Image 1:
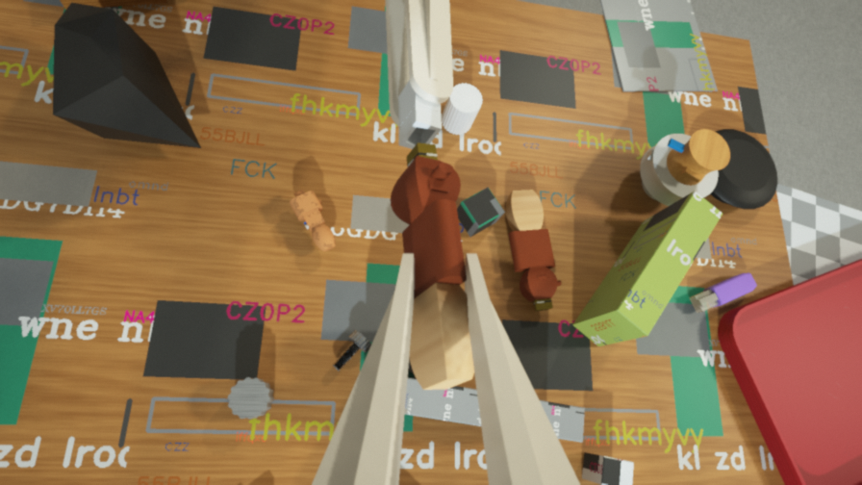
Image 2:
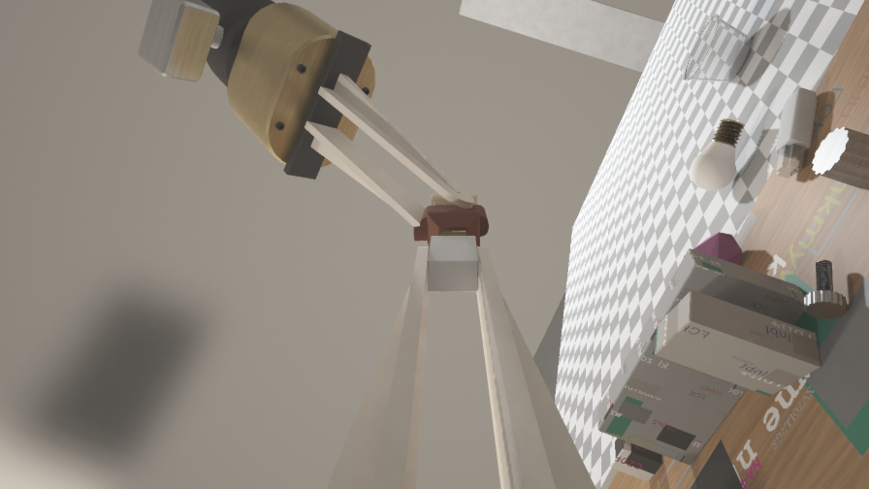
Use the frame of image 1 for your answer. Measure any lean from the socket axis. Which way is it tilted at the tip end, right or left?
left
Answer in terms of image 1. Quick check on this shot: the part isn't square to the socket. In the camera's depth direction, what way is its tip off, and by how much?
Toward the camera, 2°
